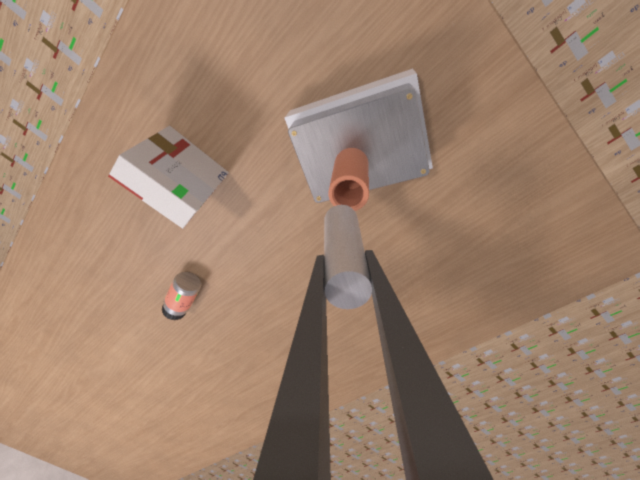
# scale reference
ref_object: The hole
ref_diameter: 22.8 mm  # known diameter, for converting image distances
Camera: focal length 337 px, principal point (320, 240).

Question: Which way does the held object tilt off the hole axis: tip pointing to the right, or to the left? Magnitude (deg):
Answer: 6° left
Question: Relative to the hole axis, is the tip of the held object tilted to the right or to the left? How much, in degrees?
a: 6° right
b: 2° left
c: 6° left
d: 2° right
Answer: c
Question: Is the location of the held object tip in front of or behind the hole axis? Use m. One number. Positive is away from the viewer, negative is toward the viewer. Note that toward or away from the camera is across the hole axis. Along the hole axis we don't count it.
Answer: -0.0036
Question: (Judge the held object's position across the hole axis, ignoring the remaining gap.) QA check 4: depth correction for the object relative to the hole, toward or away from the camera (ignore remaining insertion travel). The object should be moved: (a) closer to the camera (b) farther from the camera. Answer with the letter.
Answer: b
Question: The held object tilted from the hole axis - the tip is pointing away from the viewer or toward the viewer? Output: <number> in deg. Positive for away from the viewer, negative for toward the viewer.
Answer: +5
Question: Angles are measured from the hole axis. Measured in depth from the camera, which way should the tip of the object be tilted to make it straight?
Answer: Toward the camera
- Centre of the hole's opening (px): (348, 194)
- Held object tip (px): (341, 220)
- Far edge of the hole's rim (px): (347, 207)
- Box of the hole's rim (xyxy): [333, 180, 363, 207]
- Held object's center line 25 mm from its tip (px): (342, 238)
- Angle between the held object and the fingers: 0°
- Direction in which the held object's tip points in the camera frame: [0.01, -0.49, 0.87]
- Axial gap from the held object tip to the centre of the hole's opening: 0.0448 m
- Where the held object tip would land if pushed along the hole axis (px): (344, 189)
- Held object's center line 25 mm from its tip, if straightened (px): (338, 241)
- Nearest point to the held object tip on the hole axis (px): (345, 225)
